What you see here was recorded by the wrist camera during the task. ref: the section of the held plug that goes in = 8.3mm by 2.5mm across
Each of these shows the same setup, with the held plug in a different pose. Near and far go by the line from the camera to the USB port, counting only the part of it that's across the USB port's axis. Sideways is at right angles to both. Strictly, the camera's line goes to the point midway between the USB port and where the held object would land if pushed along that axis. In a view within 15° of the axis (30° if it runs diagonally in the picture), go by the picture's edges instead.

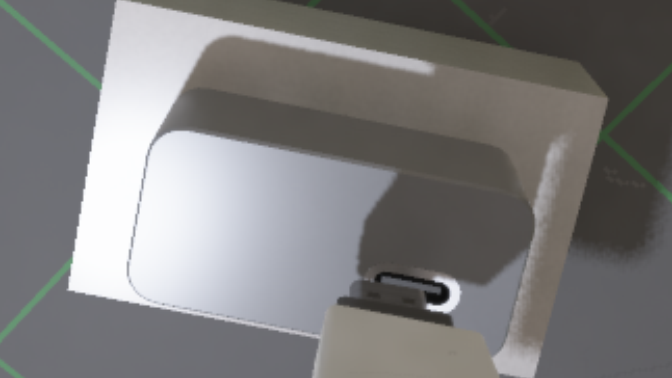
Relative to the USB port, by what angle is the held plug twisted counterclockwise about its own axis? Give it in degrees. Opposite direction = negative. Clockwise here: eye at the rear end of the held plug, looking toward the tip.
+1
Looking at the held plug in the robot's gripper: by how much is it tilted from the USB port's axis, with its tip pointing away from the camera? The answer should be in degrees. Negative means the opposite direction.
-1
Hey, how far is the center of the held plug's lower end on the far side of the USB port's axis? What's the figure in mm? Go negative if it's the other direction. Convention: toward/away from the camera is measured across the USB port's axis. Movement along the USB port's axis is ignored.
-0.9
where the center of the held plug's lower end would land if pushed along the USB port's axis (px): (387, 282)

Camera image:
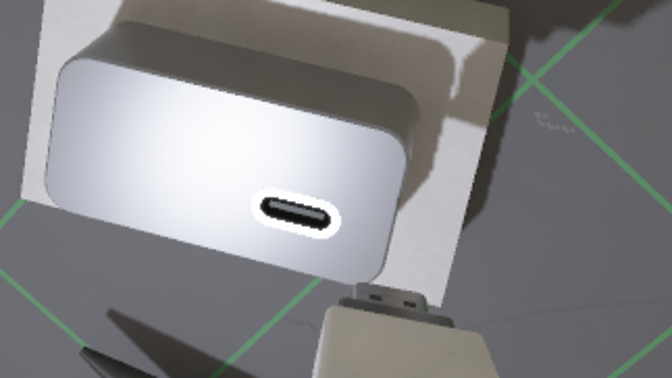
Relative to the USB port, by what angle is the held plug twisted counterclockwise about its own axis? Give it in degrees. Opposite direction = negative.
0
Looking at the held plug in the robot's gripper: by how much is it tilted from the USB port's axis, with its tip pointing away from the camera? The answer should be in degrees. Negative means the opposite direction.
+6
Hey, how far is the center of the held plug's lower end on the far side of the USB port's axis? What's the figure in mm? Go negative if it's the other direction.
0.0
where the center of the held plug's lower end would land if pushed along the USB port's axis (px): (399, 247)

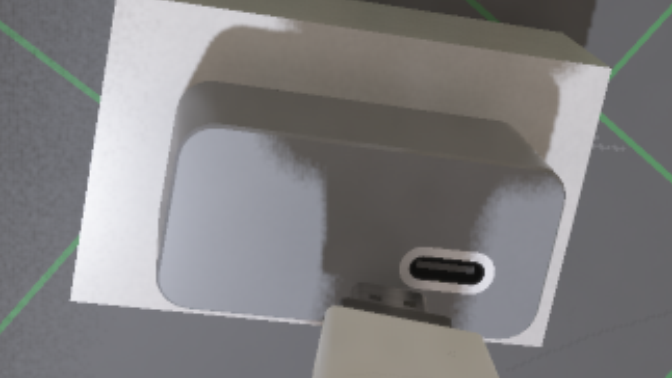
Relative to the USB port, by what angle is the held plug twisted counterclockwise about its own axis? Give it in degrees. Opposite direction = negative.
-1
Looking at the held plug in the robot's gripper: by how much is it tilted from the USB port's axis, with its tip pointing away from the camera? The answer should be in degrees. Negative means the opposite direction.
+5
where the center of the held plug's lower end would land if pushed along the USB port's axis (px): (386, 289)

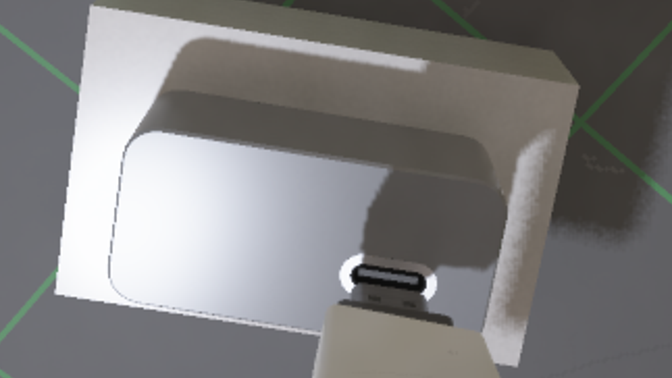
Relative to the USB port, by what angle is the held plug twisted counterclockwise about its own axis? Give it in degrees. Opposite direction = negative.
0
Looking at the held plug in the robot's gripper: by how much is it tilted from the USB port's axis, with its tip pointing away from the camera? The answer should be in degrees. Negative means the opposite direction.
0
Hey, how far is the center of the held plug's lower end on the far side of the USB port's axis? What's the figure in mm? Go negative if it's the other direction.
0.0
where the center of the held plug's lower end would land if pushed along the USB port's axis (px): (387, 279)

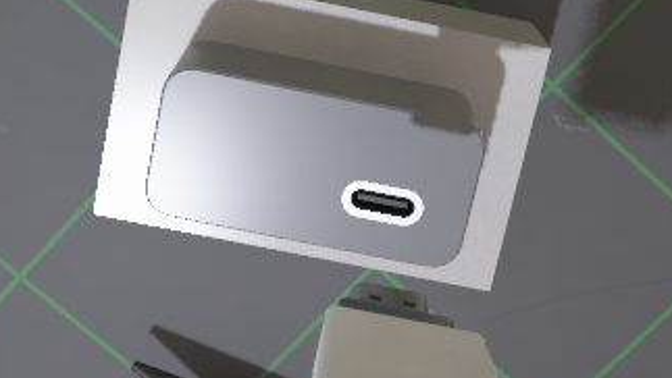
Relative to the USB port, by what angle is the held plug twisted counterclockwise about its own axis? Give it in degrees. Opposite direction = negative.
0
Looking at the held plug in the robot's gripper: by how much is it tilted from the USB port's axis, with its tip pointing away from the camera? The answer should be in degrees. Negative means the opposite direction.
0
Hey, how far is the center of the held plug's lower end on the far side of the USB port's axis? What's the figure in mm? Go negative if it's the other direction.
0.0
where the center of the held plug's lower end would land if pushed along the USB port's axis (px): (382, 203)

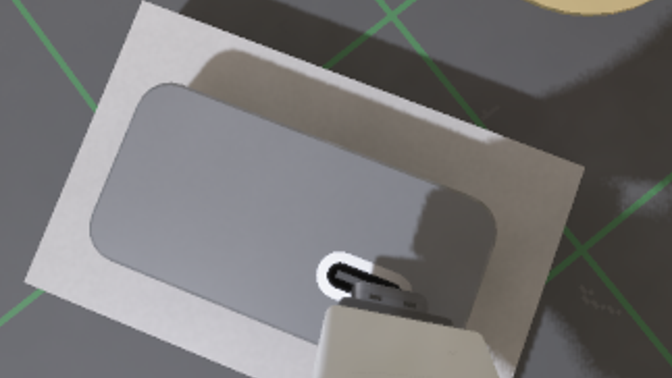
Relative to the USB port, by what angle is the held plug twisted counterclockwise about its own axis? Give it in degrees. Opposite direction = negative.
+8
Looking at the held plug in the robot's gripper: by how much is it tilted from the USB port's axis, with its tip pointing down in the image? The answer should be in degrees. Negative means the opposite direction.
-22
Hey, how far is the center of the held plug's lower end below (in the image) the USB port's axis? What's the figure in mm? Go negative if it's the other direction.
+1.1
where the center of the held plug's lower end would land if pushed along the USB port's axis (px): (389, 296)

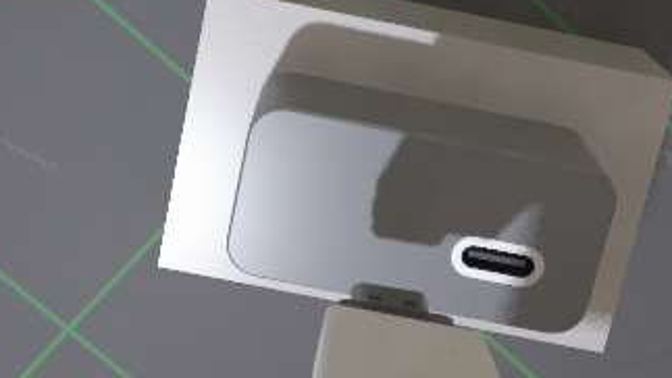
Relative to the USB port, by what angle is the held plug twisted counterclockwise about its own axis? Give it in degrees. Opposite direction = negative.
+2
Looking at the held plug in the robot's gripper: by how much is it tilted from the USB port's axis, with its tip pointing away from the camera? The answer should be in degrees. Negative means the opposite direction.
0
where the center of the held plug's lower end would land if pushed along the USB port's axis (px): (386, 261)

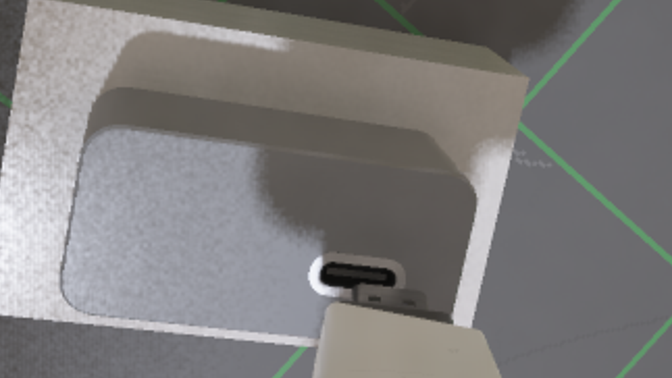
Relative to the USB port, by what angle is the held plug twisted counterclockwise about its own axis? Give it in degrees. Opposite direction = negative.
+5
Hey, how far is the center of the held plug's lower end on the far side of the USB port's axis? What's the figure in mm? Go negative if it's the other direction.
+2.6
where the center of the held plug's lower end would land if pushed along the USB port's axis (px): (385, 288)
